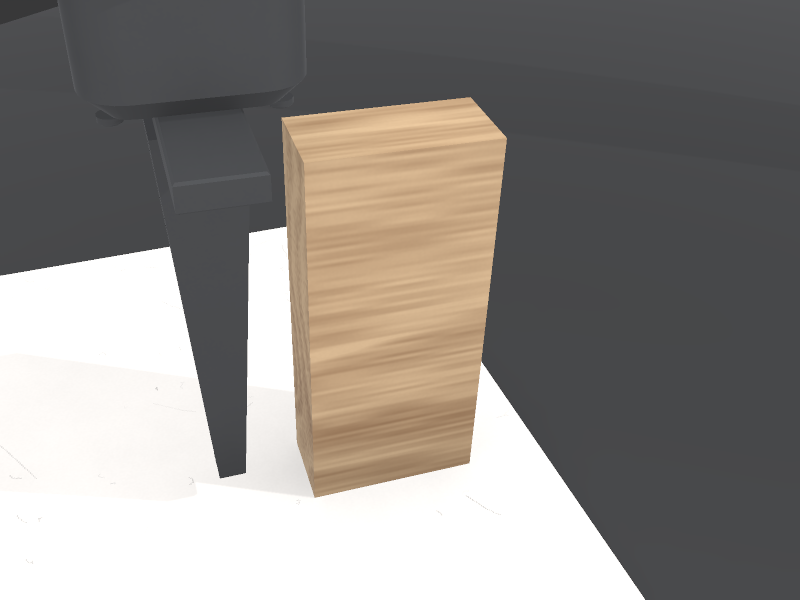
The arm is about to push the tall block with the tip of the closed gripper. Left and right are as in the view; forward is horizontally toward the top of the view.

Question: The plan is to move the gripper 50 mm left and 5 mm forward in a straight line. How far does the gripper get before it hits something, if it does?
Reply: All the way
